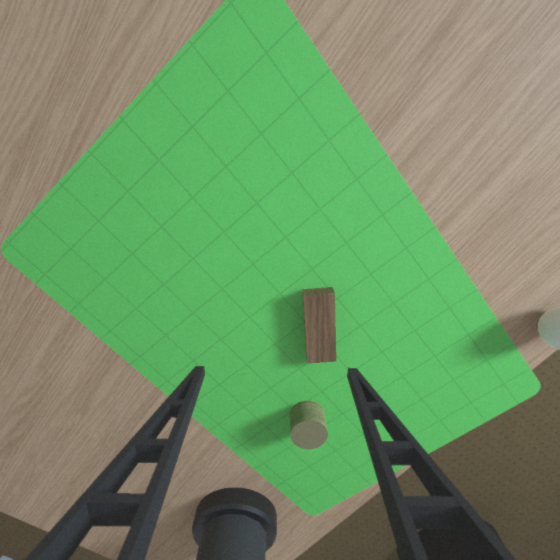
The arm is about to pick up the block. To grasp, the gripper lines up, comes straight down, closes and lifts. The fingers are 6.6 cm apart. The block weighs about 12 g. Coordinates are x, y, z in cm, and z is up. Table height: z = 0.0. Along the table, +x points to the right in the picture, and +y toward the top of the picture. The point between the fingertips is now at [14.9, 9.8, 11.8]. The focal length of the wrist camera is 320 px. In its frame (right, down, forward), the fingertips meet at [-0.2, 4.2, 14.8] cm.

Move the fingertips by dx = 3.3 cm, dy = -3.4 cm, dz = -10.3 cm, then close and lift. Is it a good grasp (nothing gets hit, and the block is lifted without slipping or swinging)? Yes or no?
No

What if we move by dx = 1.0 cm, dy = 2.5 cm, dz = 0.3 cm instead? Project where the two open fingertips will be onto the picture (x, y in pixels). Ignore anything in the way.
[221, 326] and [376, 328]

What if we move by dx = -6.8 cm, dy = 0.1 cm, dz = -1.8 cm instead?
[80, 348] and [209, 350]

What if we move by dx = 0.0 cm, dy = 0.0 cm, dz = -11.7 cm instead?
[236, 281] and [318, 282]
